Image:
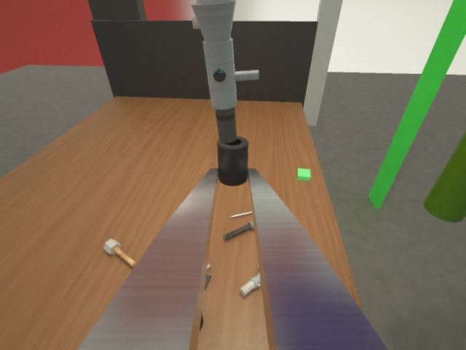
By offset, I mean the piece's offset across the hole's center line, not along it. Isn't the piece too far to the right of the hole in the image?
No
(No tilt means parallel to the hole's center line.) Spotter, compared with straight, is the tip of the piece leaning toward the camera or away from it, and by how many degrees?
Away from the camera, 8°
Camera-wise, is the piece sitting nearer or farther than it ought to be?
nearer
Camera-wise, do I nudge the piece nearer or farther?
farther
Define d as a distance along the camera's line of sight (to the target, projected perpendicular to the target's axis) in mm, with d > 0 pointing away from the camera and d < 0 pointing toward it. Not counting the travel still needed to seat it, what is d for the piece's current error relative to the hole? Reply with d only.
-15.9
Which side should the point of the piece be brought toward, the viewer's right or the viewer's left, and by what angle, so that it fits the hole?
The viewer's left, 4°
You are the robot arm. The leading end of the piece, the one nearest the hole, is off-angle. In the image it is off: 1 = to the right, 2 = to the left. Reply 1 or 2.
1
